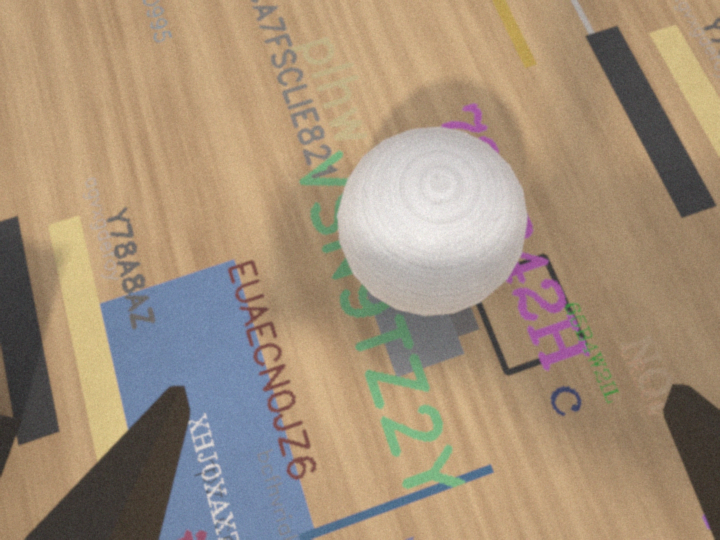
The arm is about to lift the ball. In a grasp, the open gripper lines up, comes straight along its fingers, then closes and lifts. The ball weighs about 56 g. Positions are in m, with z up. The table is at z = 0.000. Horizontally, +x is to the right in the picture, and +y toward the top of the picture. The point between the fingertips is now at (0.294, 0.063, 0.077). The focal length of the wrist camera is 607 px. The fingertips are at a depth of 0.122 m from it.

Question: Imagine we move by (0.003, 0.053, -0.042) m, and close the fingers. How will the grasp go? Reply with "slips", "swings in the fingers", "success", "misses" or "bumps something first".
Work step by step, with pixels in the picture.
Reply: Open fingertips: (254, 225) and (584, 223)
Their height above the table: 0.035 m
Way in: clear.
The fingers overlap it by 0.021 m from their tips.
Width at the pads: 0.053 m
Once gripped, the pads press on it about 20° from head-on.
Weight: about 56 g
Center of mass: (430, 222)
The pads can hold that.
Answer: success

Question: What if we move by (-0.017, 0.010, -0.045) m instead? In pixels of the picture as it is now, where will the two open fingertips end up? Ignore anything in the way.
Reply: (176, 373) and (522, 372)

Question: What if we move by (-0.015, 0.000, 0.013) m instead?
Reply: (88, 392) and (617, 392)

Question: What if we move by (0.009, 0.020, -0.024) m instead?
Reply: (259, 322) and (647, 320)

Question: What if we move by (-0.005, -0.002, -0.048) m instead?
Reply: (221, 417) and (570, 416)

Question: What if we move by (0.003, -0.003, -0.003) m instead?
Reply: (205, 412) and (679, 411)

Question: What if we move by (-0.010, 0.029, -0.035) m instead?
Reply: (197, 299) and (552, 297)

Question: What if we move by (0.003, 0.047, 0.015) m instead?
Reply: (196, 155) and (681, 149)
